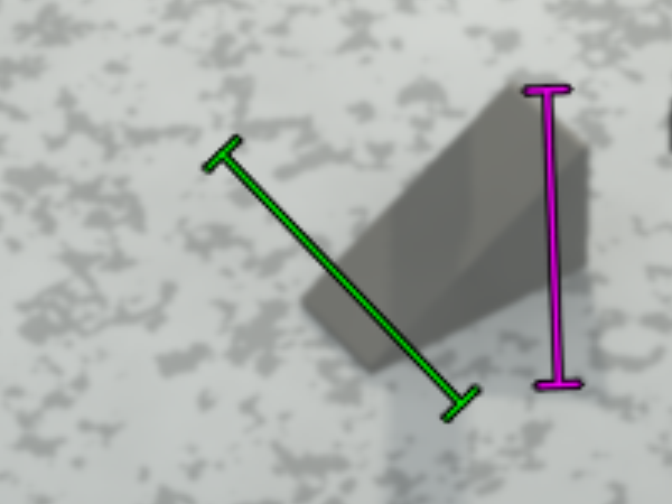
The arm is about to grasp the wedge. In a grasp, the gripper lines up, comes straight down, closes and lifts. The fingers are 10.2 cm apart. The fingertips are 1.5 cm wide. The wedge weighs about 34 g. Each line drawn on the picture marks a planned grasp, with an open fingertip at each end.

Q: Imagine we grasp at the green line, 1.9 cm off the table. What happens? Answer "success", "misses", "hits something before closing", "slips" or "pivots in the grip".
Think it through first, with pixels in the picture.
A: Open fingertips: [222, 154] and [461, 403]
Way in: clear.
Between the pads: nothing. They close 1.1 cm short of it.
Answer: misses
